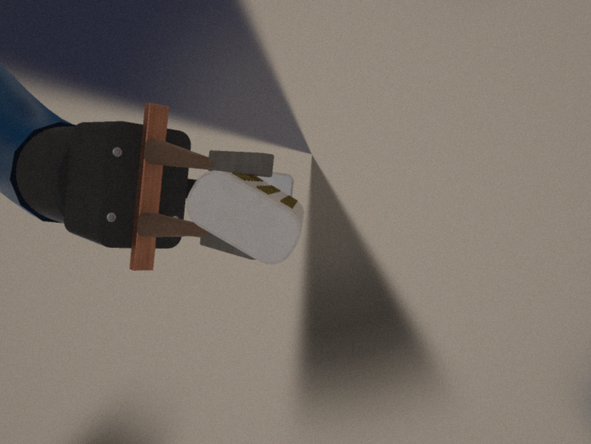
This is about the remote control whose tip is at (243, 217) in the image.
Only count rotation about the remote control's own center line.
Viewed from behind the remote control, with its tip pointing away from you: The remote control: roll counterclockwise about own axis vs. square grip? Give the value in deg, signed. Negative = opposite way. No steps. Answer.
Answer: +24

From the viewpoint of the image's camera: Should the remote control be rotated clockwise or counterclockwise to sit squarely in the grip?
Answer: counterclockwise
